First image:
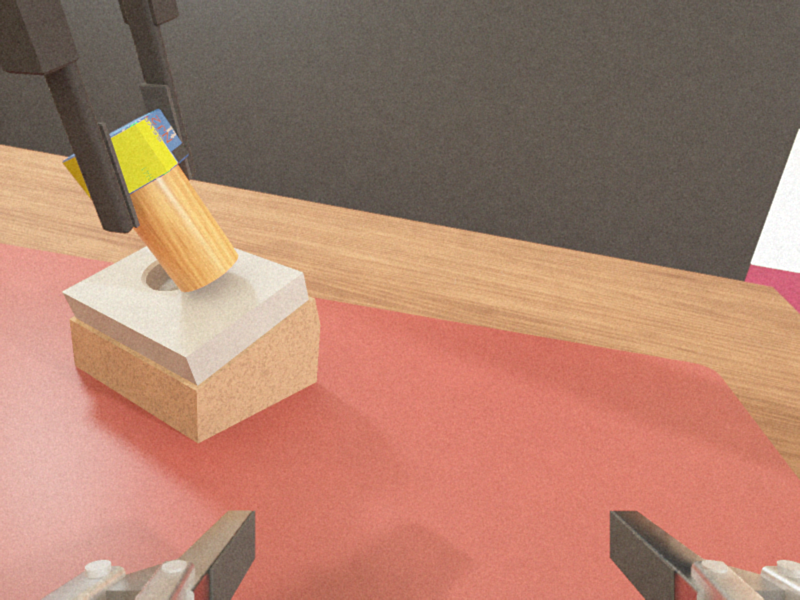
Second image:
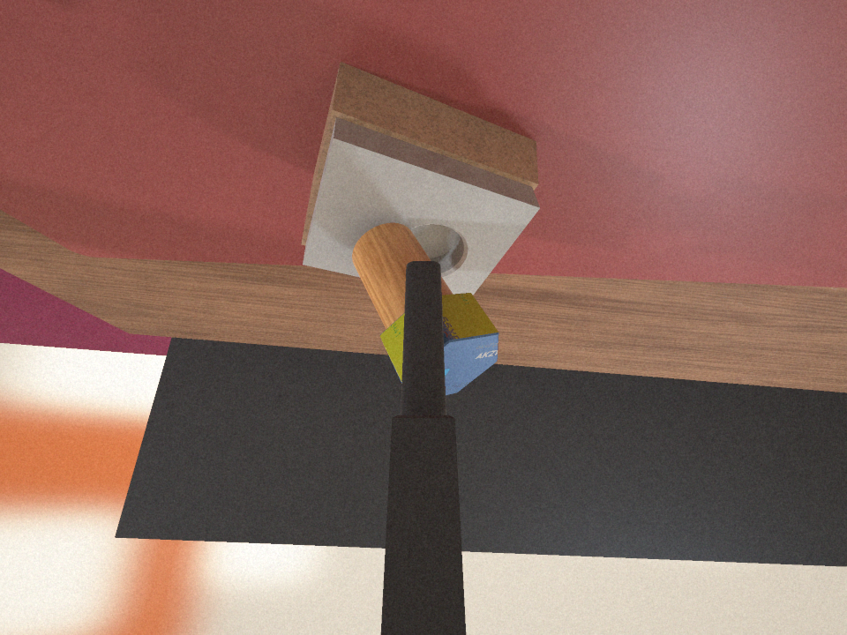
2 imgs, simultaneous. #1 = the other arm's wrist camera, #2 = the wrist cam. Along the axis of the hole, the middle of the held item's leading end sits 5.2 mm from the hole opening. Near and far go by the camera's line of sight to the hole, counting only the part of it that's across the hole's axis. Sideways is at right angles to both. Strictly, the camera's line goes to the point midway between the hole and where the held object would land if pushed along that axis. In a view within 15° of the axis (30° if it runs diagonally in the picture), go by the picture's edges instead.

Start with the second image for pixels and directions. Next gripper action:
Swing the held item's rear end 21.1° left, pivoting on its tip. Move the held item 19.6 mm right and 8.5 mm away from the camera. Then push it straight in.
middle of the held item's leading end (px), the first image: (209, 271)
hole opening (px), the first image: (181, 269)
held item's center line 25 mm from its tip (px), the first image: (173, 221)
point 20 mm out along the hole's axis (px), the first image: (166, 229)
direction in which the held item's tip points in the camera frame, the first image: [0.42, 0.77, 0.48]
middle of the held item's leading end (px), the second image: (384, 250)
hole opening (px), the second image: (429, 253)
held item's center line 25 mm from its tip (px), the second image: (408, 291)
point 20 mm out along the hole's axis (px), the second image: (433, 287)
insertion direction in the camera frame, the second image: [-0.07, -0.80, 0.60]
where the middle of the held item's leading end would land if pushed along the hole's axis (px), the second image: (383, 242)
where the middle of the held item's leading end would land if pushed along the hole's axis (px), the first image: (212, 282)
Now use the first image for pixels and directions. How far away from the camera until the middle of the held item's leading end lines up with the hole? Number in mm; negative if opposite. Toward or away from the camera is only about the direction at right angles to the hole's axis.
+18.5
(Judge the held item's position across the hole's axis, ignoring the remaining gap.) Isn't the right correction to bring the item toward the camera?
No
